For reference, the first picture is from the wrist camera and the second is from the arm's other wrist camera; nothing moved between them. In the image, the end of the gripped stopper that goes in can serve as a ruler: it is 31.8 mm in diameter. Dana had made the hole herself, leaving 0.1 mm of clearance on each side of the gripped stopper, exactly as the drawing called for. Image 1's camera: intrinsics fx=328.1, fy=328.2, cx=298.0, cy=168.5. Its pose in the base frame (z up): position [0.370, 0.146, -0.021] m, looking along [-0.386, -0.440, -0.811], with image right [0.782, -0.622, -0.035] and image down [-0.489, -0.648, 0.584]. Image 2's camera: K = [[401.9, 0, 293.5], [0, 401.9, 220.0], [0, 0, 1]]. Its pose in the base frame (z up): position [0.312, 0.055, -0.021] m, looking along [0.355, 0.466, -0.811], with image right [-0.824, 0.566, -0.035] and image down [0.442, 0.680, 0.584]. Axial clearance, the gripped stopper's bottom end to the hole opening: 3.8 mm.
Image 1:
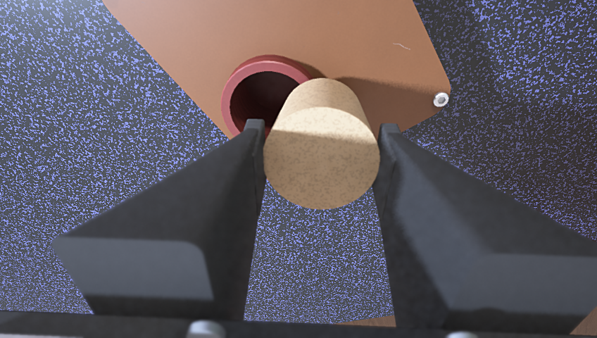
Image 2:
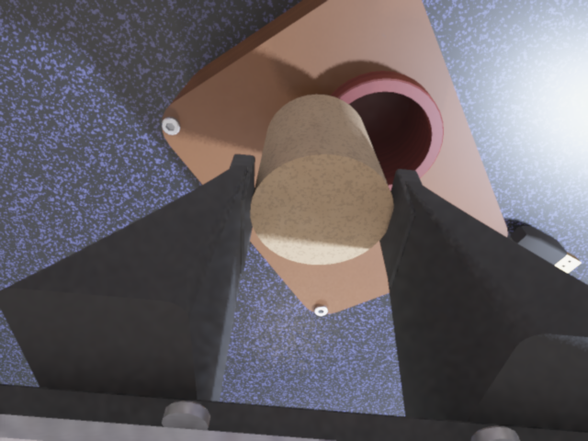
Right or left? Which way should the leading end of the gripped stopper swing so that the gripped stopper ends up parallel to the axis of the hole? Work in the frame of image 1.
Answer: Left

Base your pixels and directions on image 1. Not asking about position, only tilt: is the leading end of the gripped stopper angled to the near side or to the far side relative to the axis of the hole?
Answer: Far side

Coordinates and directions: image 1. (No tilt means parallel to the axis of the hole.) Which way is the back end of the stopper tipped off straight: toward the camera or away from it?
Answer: The back end is tipped toward the camera.
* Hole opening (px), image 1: [270, 111]
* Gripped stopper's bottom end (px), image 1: [321, 117]
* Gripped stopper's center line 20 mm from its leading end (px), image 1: [321, 140]
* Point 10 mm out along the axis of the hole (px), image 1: [267, 123]
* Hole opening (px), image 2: [379, 142]
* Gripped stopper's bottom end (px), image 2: [315, 142]
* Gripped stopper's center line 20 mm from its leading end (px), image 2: [318, 180]
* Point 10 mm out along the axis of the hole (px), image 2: [383, 157]
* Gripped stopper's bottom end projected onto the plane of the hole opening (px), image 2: [315, 136]
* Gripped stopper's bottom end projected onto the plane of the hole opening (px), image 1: [321, 113]

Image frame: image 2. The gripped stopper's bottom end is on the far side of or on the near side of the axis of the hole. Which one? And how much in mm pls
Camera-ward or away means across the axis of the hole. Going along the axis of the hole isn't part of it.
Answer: 6.2 mm to the near side

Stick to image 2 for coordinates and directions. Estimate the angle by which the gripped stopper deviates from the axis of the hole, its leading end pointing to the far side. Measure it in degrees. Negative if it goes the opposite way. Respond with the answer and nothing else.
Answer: -5

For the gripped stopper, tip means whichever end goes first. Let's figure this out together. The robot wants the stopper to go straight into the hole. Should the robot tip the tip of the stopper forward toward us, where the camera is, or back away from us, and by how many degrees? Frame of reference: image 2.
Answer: Back away from us, 5 degrees.
